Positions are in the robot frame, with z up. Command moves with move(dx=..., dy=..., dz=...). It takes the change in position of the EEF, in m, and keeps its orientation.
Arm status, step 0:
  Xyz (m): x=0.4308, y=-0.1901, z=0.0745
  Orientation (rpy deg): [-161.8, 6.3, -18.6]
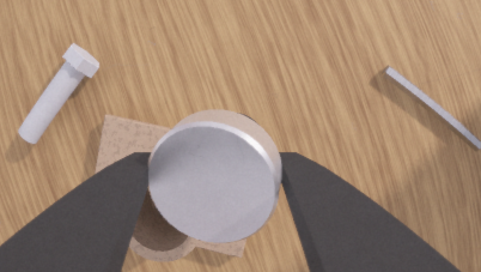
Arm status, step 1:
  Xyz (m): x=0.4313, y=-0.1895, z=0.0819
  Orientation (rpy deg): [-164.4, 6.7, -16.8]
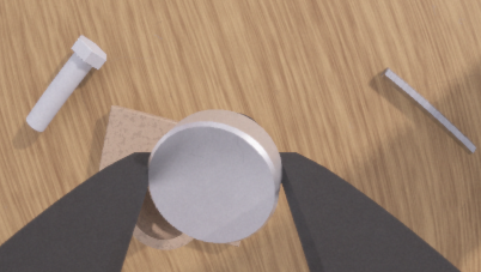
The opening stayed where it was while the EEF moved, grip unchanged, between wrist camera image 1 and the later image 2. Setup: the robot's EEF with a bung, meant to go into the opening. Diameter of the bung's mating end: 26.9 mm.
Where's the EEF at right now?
x=0.4313, y=-0.1895, z=0.0819

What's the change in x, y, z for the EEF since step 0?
x=0.0005, y=0.0006, z=0.0074

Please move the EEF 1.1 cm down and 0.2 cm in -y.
move(dx=0.0000, dy=-0.0020, dz=-0.0110)
